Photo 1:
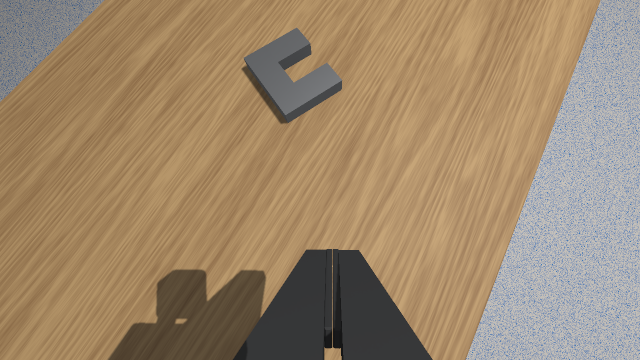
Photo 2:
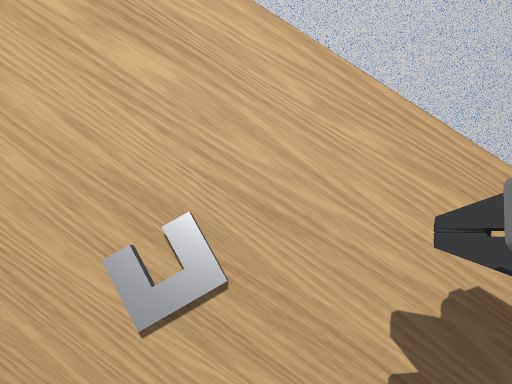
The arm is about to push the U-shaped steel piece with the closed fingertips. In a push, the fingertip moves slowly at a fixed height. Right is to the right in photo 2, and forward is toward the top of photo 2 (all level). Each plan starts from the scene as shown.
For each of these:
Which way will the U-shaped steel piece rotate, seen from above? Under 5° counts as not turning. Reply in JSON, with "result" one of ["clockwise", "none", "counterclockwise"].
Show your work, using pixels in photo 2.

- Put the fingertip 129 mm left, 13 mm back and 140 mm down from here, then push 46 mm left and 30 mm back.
Center of mass: [168, 274]
Path: [243, 255] to [195, 287]
Looking along the push, its line passes 24 mm left of the center of mass.
Pushing on the left turns it clockwise.
Answer: {"result": "clockwise"}

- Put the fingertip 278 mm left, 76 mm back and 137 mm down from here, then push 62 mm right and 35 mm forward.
Center of mass: [168, 274]
Path: [82, 324] to [151, 285]
Looking along the push, its line passes 1 mm right of the center of mass.
That leaves almost no lever to turn it.
Answer: {"result": "none"}

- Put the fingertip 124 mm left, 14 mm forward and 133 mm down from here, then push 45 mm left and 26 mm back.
Center of mass: [168, 274]
Path: [249, 226] to [201, 254]
Looking along the push, its line passes 1 mm right of the center of mass.
That leaves almost no lever to turn it.
Answer: {"result": "none"}

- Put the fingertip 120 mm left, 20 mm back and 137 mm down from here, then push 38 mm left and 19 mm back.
Center of mass: [168, 274]
Path: [252, 262] to [212, 283]
Looking along the push, its line passes 26 mm left of the center of mass.
Pushing on the left turns it clockwise.
Answer: {"result": "clockwise"}

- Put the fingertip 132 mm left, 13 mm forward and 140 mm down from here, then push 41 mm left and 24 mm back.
Center of mass: [168, 274]
Path: [241, 228] to [197, 253]
Looking along the push, its line passes 4 mm right of the center of mass.
That leaves almost no lever to turn it.
Answer: {"result": "none"}
